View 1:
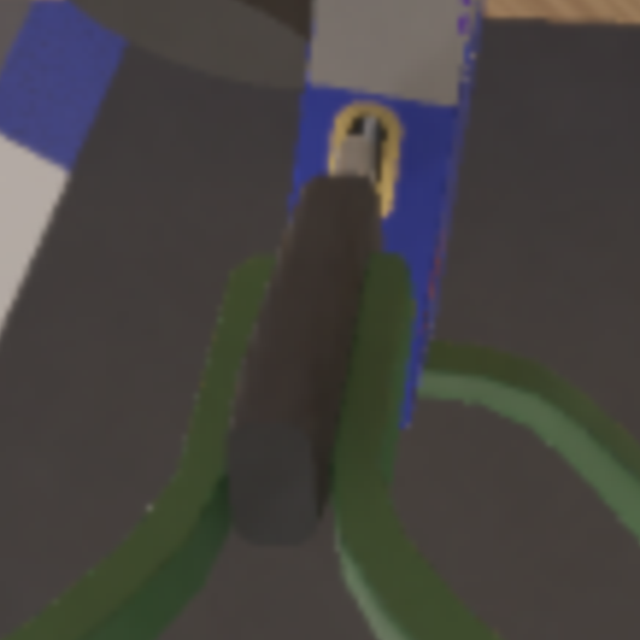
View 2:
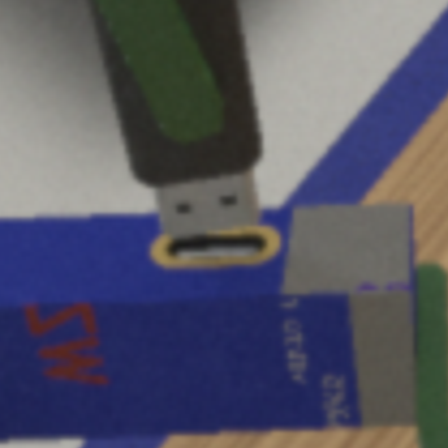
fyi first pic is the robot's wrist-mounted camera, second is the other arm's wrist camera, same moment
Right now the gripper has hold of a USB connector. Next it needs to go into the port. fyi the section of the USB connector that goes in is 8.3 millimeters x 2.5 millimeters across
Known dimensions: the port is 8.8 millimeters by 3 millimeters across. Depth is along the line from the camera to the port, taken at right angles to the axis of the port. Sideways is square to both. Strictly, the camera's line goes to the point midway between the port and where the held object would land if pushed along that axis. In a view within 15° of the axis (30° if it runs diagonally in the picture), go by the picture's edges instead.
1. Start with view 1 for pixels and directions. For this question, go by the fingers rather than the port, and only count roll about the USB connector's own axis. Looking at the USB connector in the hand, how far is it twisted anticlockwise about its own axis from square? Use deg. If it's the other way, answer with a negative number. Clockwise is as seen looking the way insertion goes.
-3
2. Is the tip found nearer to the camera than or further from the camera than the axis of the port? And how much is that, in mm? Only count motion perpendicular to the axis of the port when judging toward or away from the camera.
0.0 mm
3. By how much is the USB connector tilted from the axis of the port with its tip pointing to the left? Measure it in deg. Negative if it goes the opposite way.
2
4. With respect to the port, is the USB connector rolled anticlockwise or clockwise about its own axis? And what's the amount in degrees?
Anticlockwise, 9 degrees
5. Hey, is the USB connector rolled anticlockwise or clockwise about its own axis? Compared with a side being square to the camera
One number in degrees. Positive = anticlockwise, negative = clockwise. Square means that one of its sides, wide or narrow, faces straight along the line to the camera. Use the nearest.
16
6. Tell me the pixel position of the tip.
(358, 180)
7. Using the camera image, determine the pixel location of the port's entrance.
(363, 164)
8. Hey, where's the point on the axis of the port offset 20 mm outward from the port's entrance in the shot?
(309, 314)
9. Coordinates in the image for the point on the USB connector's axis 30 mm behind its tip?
(282, 448)
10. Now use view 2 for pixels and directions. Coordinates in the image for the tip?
(212, 224)
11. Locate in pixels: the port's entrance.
(216, 246)
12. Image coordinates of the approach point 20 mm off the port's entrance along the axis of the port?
(183, 50)
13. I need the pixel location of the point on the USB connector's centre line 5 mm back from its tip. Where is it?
(203, 179)
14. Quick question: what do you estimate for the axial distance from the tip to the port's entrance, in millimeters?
2.5 mm
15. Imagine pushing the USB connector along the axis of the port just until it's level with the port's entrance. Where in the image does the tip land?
(216, 246)
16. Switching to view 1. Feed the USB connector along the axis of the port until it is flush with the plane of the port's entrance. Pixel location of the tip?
(364, 164)
